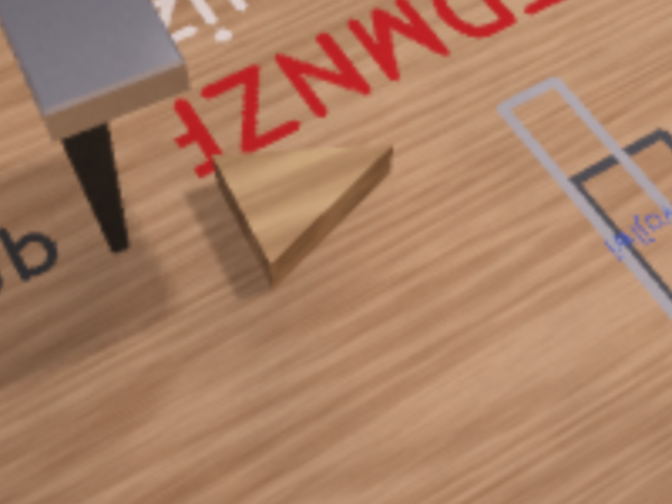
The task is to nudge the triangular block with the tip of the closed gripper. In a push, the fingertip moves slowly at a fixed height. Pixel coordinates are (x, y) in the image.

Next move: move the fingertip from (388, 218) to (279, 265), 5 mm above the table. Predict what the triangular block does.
It slides, and turns clockwise by about 15° (seen from above).
